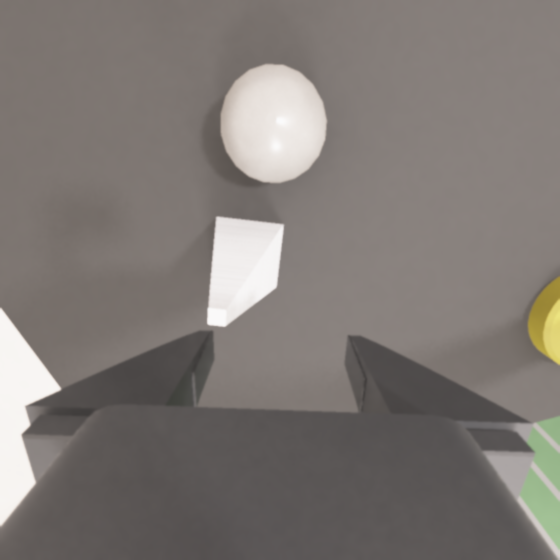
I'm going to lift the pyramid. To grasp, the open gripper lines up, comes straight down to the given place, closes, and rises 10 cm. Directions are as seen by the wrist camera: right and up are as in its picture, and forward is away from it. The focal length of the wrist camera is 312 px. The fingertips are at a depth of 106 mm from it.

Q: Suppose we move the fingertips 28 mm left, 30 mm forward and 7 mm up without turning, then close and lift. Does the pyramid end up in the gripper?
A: No

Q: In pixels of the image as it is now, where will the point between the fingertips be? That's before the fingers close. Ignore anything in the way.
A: (215, 315)
